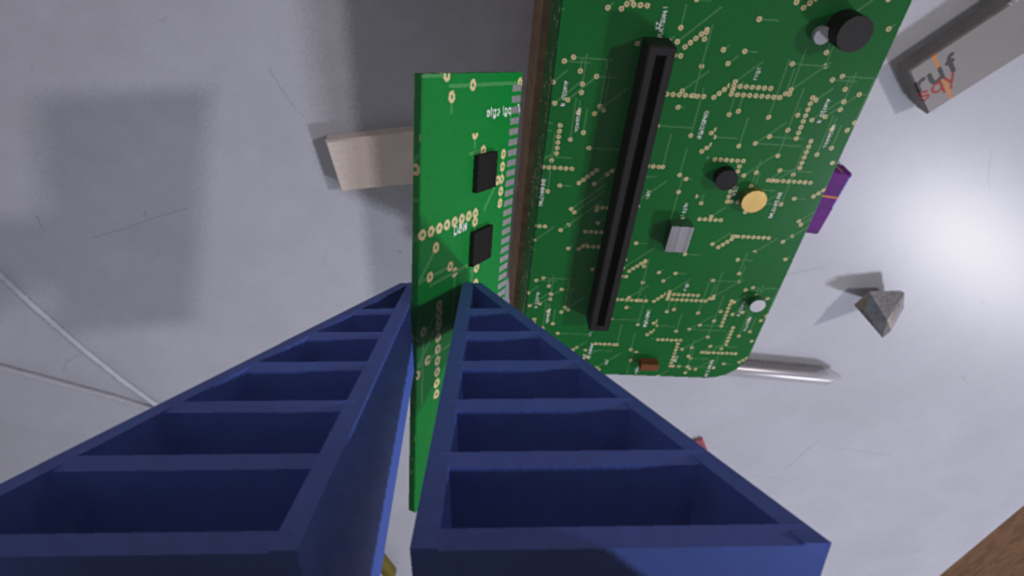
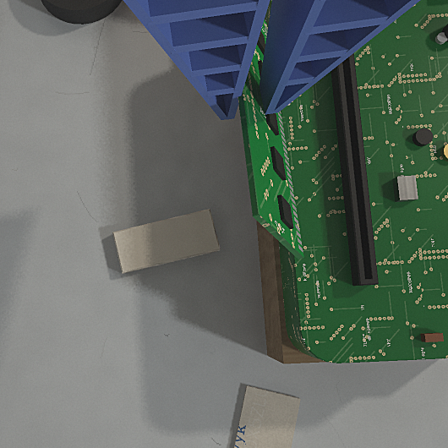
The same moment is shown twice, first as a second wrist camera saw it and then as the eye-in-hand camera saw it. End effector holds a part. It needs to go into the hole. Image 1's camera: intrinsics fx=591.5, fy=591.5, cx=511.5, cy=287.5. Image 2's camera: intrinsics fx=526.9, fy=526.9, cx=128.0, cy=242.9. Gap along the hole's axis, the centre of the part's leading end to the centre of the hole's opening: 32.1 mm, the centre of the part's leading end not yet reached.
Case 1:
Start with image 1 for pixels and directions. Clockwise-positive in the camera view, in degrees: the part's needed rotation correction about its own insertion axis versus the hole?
4°
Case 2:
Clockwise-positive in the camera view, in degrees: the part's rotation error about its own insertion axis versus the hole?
-4°
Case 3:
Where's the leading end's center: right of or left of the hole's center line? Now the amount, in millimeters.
31 mm left
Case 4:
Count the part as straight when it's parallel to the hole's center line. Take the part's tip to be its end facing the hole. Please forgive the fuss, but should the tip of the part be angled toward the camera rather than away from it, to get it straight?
Yes
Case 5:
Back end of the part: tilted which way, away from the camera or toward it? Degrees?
Toward the camera, 24°
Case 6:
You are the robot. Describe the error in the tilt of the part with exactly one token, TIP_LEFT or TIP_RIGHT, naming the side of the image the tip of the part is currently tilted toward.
TIP_RIGHT
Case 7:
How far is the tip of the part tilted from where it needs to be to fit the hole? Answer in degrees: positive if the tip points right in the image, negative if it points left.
+24°
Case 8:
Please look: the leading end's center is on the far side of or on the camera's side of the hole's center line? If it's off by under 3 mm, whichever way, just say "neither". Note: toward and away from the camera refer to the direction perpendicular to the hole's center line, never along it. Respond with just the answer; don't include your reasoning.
Camera's side
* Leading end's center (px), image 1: (504, 270)
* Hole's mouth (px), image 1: (625, 213)
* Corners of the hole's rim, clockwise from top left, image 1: (655, 61), (665, 62), (604, 324), (596, 323)
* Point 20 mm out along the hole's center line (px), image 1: (640, 257)
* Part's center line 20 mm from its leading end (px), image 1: (454, 301)
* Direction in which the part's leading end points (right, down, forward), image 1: [0.45, -0.31, 0.84]
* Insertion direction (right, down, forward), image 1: [-0.02, -0.63, 0.78]
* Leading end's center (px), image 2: (281, 130)
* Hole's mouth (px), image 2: (356, 162)
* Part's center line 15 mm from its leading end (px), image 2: (263, 104)
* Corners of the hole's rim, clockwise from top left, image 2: (342, 55), (348, 55), (371, 275), (365, 275)
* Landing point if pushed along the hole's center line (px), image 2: (261, 159)
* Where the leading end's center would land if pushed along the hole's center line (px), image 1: (502, 195)
